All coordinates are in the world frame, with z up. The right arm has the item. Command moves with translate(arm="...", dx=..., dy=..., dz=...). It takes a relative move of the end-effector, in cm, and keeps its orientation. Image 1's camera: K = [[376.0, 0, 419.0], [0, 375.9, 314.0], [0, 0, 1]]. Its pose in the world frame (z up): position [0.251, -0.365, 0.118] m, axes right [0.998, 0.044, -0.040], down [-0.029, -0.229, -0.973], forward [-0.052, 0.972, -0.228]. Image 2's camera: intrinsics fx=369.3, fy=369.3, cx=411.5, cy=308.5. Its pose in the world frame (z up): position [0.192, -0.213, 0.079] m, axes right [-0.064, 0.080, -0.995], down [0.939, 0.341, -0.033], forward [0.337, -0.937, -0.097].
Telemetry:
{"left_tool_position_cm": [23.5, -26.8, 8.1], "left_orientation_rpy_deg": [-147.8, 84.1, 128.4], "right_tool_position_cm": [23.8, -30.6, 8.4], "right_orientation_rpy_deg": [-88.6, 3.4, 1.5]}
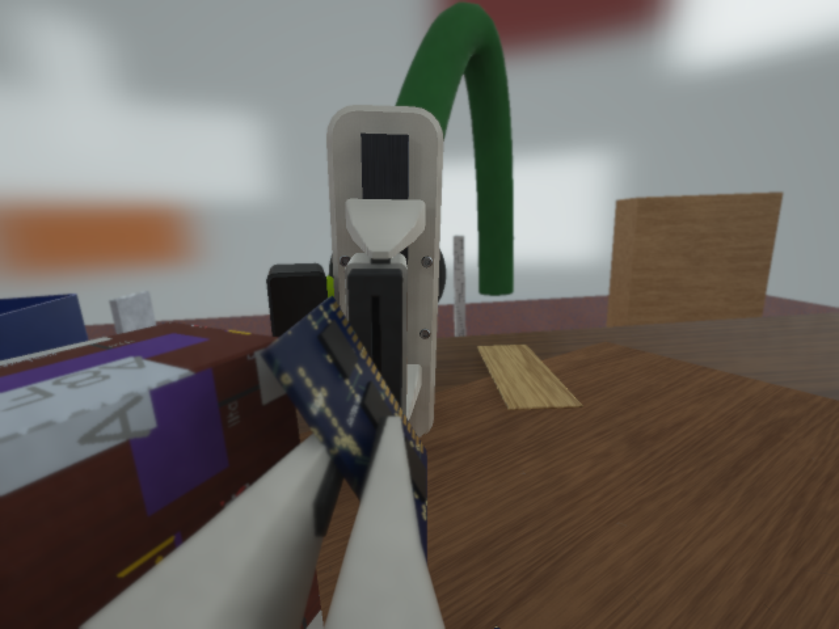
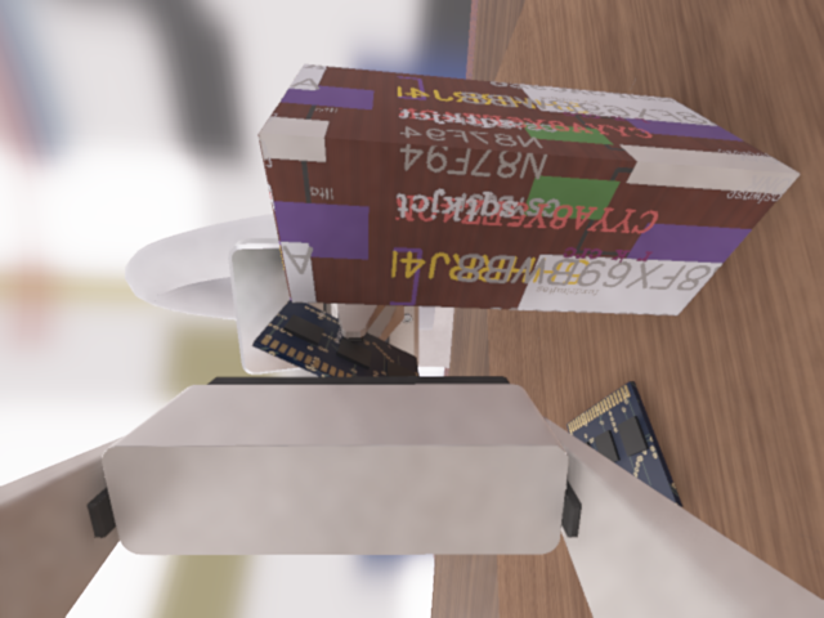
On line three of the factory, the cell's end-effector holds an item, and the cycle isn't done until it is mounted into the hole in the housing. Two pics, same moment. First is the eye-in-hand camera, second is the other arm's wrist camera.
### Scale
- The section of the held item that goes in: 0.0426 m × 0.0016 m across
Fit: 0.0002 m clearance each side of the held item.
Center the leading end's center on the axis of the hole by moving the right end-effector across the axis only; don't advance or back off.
translate(arm="right", dx=-0.2, dy=0.0, dz=-0.6)

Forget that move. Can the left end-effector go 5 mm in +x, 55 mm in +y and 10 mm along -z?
translate(arm="left", dx=0.5, dy=5.5, dz=-1.0)
